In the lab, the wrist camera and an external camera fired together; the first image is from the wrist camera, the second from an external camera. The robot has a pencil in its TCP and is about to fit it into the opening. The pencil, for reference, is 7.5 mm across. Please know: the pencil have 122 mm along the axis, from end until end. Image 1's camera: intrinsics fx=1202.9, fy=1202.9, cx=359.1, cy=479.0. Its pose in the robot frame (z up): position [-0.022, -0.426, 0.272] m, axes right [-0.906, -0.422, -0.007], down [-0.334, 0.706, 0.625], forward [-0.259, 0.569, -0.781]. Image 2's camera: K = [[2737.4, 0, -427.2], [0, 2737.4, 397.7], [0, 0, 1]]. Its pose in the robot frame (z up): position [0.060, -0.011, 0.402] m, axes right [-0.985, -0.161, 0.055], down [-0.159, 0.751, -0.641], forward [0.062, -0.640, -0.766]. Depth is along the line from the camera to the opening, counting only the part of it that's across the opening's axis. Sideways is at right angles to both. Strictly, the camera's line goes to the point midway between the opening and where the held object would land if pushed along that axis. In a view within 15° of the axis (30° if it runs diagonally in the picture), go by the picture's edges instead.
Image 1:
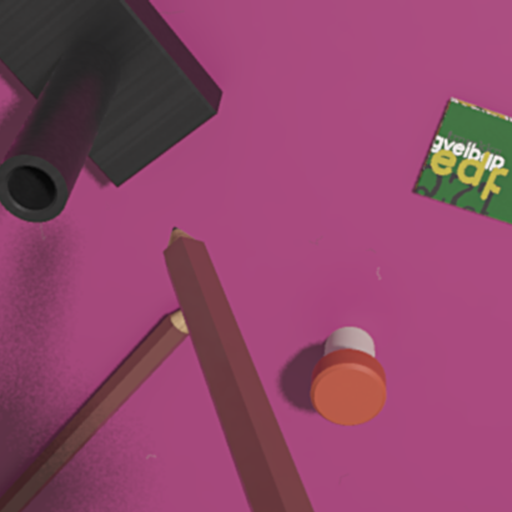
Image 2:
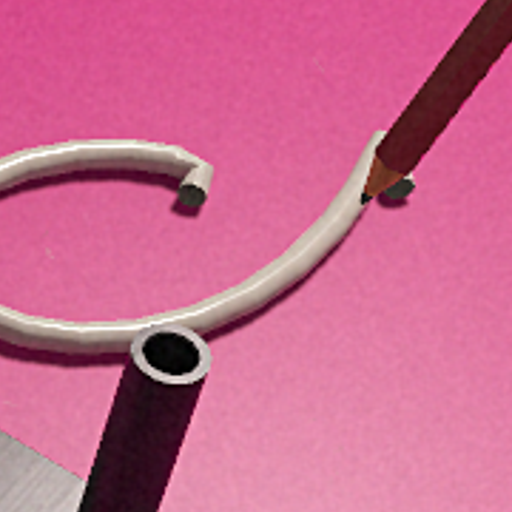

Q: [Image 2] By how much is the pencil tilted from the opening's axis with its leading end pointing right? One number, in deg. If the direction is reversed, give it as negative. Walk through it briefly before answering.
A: Leading end at (361, 202)
30 mm back along its center line: (467, 63)
If it were straight, that would be at (416, 63)
The difference has a component of 48.3 px right
At about 6.86 px/mm, that's 48.3 / 6.86 = 7.0 mm
Its tail end leans asin(7.0 / 30) = 13° that way, so its leading end points left
Answer: -13

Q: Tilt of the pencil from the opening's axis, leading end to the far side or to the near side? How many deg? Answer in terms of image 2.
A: Near side, 10°

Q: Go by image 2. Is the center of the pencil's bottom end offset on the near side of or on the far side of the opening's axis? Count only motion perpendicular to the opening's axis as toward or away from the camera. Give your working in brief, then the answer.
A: Image 2: leading end at (361, 202), opening at (171, 353)
Image 1: leading end at (174, 228), opening at (31, 189)
Let g be the gap along the axis, d the offset away from image 2's camera, and s the offset to the right in image 2
s ≈ 19.8 mm
In image 2 it looks 31.8 mm out along the axis: 0.69 g + 0.73 d - 0.02 s = 31.8
In image 1 it looks -5.5 mm out along the axis: 0.49 g - 0.87 d + 0.1 s = -5.5
Solving: g = 23.5 mm, d = 21.9 mm
Answer: Far side

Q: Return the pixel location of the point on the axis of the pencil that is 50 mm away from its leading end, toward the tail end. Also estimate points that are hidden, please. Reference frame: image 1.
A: (241, 403)

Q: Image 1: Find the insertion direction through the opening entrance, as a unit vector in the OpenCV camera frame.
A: [0.01, -0.63, 0.78]

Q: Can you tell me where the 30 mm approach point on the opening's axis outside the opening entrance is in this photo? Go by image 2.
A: (214, 225)

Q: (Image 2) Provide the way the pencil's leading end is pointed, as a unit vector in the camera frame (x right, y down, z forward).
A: [-0.34, 0.65, 0.68]

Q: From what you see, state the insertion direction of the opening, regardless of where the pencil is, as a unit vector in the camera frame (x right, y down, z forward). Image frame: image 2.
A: [-0.06, 0.64, 0.77]

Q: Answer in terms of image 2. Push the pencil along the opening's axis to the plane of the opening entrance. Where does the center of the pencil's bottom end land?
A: (321, 303)

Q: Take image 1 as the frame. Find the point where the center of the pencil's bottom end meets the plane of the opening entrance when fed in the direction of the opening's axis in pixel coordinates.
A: (192, 166)
